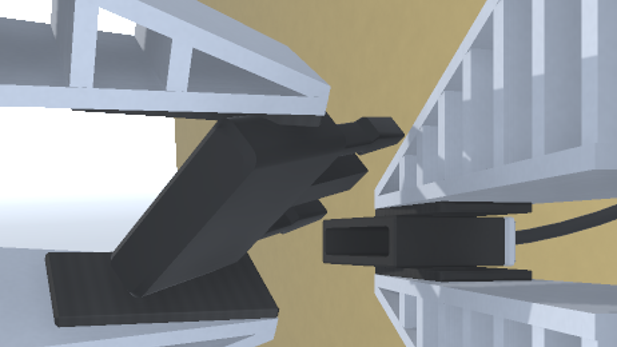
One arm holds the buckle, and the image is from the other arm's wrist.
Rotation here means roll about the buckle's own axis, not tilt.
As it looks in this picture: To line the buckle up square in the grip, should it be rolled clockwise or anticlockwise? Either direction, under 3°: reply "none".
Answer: Anticlockwise
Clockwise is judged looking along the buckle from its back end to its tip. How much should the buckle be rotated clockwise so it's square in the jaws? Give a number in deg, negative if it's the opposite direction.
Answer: -28
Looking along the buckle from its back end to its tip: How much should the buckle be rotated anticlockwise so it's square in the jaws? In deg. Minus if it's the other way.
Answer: +28
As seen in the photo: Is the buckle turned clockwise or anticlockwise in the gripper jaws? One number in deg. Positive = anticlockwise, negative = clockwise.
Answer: -28
